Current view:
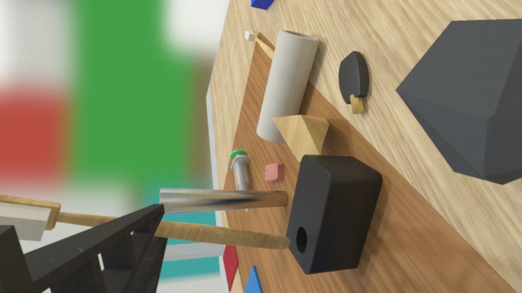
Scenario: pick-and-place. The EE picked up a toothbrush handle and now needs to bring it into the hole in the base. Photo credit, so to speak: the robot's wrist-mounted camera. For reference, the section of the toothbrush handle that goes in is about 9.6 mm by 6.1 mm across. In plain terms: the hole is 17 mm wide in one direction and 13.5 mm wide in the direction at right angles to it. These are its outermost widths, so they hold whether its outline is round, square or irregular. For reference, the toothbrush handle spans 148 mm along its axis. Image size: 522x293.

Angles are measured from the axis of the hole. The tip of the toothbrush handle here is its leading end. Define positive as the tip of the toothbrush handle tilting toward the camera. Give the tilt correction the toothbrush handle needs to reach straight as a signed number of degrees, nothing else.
14
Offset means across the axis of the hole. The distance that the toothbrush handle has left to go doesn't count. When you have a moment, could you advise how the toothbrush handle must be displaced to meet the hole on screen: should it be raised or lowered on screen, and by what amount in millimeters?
Raised, 1.4 mm
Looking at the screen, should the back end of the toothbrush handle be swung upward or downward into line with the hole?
downward
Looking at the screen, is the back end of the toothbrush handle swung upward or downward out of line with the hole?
upward
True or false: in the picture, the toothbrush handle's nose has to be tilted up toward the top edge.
True
